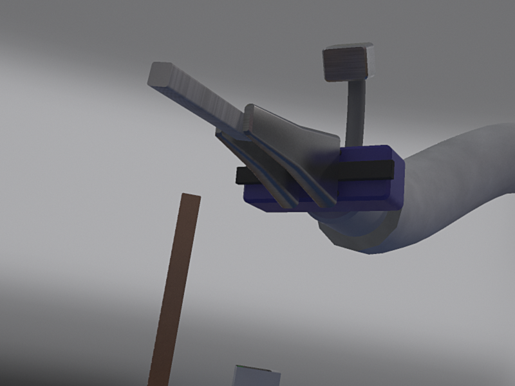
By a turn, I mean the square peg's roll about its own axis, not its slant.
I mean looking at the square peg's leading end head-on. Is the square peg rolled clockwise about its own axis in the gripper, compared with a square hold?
yes
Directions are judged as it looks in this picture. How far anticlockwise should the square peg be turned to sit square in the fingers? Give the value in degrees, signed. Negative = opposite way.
+9
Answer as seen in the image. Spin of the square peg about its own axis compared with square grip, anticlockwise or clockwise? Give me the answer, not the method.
clockwise
